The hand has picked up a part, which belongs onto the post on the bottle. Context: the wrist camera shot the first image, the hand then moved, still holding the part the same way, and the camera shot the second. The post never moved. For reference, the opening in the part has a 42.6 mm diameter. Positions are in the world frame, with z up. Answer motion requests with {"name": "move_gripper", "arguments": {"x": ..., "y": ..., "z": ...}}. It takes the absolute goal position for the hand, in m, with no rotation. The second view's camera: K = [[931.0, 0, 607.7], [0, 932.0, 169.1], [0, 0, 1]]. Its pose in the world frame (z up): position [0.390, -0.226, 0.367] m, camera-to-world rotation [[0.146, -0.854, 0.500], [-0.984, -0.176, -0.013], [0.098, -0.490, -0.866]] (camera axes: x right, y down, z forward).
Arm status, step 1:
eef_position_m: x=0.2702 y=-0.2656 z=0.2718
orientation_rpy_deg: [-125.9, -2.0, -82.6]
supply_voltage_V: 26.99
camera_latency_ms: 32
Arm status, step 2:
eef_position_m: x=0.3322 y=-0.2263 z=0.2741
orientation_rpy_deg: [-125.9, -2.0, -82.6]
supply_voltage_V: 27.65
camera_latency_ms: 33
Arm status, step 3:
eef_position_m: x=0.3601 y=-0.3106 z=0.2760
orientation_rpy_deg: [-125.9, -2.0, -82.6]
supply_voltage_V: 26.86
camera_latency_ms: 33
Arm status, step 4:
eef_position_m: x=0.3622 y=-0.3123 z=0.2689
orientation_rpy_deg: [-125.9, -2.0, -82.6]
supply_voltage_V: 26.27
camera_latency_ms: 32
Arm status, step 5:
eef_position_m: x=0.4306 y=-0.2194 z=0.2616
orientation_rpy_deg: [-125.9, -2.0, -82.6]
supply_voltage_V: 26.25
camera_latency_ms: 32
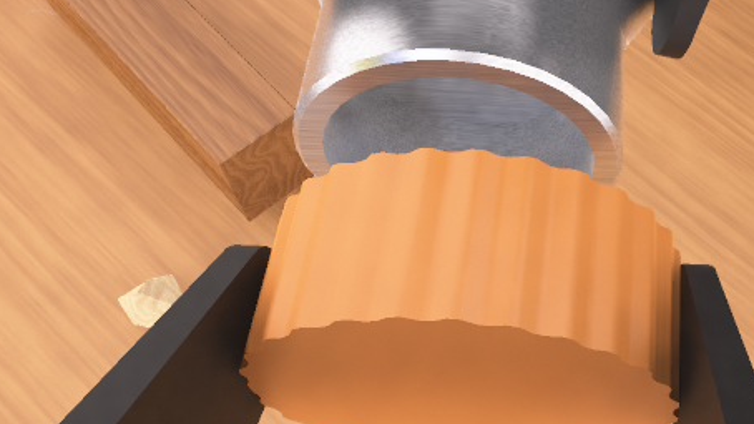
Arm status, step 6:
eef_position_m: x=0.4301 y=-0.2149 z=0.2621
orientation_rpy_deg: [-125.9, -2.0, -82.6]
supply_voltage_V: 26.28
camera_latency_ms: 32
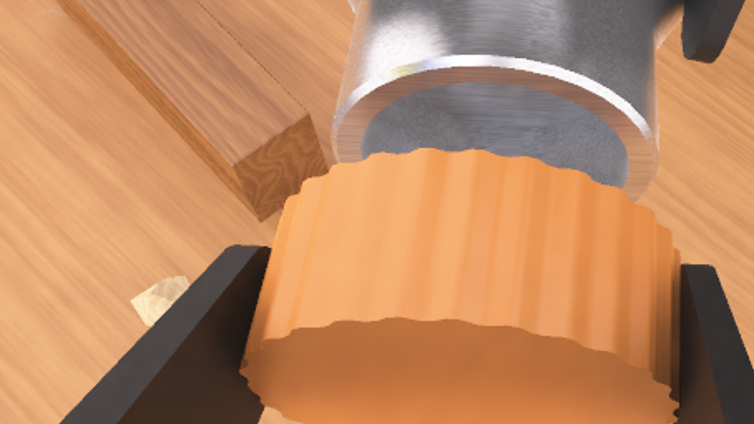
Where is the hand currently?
x=0.4301 y=-0.2149 z=0.2621

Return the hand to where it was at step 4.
{"name": "move_gripper", "arguments": {"x": 0.3622, "y": -0.3123, "z": 0.2689}}

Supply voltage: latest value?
26.28 V
